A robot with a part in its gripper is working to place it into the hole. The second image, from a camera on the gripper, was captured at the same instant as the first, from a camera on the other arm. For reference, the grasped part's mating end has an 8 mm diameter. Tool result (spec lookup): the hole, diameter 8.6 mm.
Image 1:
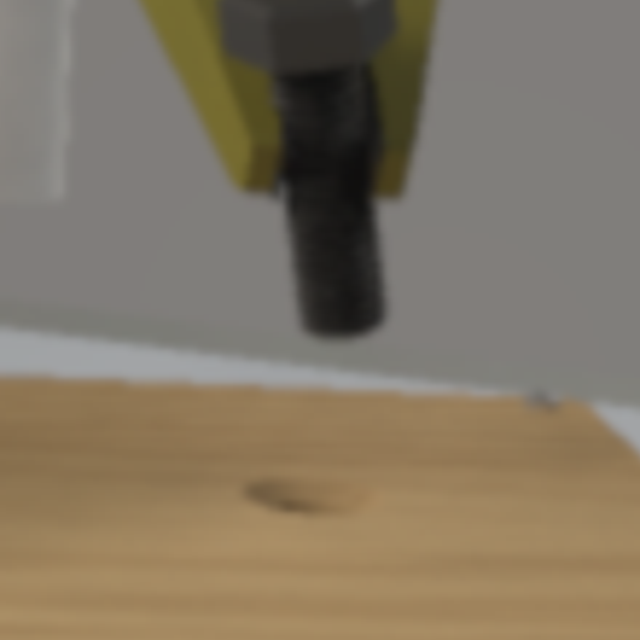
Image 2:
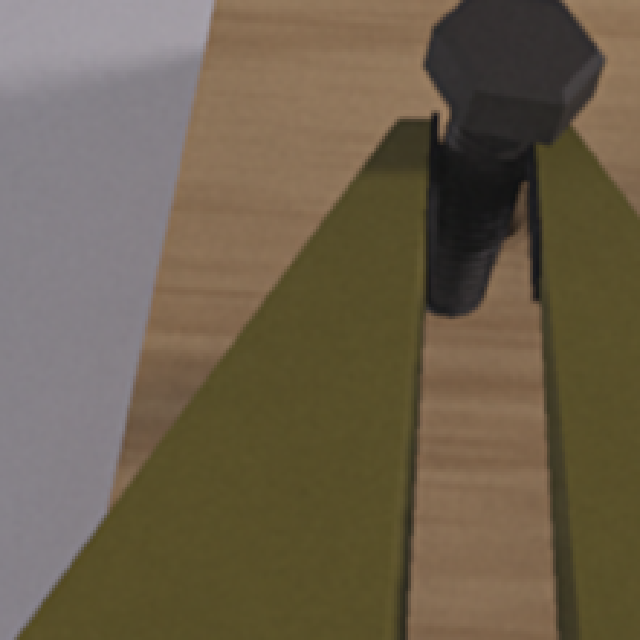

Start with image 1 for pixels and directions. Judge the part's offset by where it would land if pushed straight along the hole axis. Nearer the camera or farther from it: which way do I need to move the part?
Nearer the camera.

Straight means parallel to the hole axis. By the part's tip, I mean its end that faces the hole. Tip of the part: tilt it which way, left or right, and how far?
9.2° to the left

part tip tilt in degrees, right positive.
9.2

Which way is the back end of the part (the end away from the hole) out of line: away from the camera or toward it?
Toward it

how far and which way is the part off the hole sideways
2 mm right

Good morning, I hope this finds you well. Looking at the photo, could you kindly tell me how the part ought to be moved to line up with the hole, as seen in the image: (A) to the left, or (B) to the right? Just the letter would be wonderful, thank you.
A

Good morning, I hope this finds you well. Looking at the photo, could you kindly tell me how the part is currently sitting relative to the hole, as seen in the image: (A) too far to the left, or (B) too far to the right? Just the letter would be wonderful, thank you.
B
